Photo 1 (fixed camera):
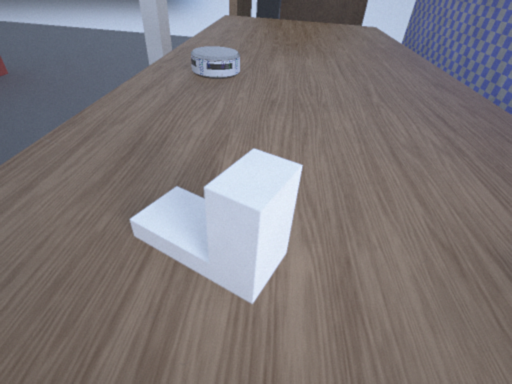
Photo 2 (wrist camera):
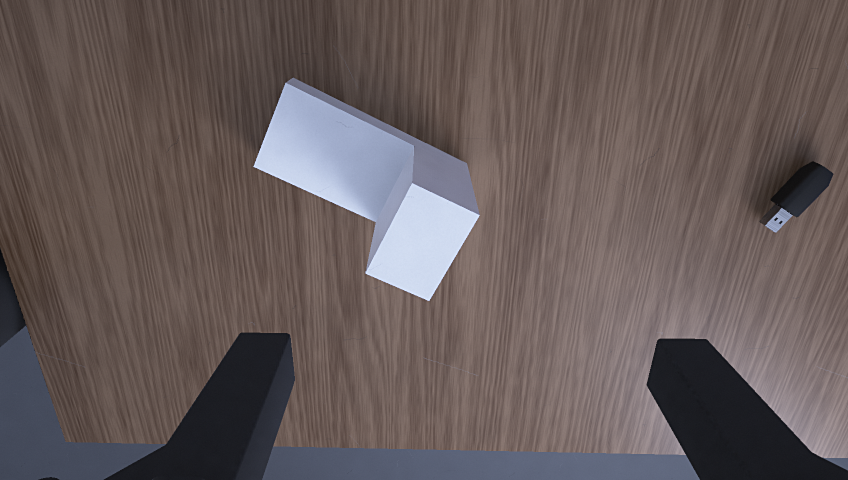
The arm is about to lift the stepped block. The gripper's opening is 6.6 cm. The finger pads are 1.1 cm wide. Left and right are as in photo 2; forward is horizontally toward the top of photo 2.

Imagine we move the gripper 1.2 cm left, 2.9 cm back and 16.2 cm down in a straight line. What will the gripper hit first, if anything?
Nothing
